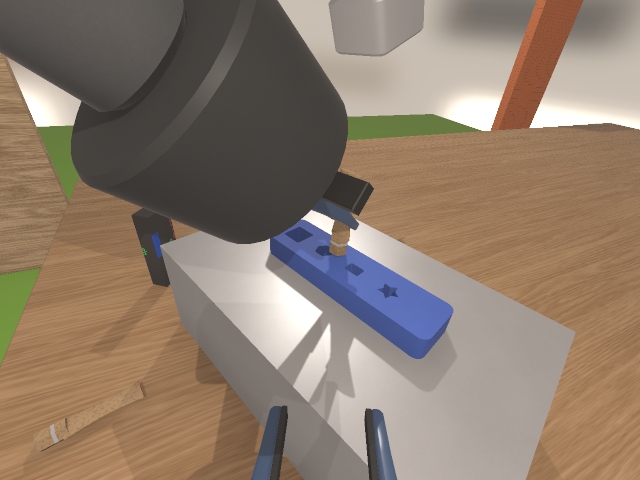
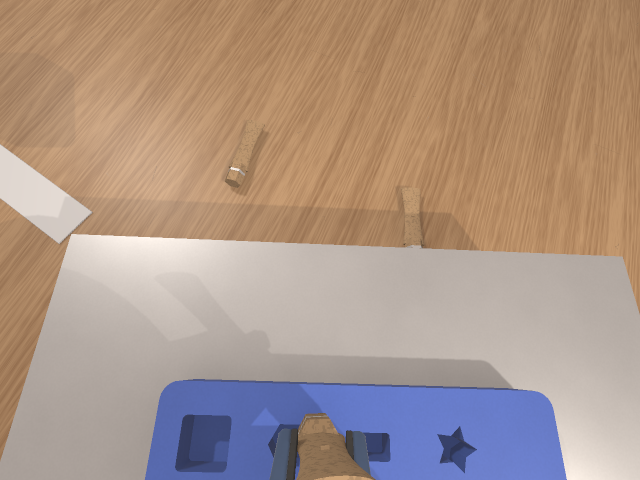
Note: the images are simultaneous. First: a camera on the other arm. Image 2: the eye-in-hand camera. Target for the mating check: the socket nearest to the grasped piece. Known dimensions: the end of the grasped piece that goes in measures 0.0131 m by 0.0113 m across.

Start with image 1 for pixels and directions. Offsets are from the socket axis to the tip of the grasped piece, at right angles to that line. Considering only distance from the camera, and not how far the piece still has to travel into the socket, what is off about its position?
It is too close to the camera

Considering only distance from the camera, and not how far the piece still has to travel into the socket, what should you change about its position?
Move it farther from the camera

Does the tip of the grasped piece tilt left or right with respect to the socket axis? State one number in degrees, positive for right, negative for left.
-2.5

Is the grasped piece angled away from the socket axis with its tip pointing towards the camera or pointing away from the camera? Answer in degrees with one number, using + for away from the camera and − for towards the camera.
0.8

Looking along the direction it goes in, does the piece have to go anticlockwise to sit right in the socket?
No

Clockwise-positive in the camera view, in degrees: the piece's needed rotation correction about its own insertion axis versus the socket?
3.5°
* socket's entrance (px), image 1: x=324, y=250
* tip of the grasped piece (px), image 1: x=337, y=251
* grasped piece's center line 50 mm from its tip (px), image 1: x=348, y=185
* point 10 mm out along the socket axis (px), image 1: x=325, y=239
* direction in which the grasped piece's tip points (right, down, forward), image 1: [-0.12, 0.82, 0.56]
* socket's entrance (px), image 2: x=289, y=444
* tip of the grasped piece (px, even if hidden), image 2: x=315, y=432
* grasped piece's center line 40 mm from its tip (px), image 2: x=327, y=463
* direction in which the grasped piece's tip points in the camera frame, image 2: [-0.08, 0.36, 0.93]
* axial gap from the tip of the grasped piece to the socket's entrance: 2.5 mm
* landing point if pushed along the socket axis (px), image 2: x=315, y=431
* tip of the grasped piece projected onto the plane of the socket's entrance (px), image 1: x=337, y=253

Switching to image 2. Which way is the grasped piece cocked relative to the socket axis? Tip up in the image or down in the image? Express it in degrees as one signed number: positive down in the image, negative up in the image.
0.9

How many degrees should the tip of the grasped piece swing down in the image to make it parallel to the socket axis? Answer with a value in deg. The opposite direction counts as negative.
-0.9

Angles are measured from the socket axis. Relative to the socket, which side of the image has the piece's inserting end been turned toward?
Left

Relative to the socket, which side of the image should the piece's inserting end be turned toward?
Right
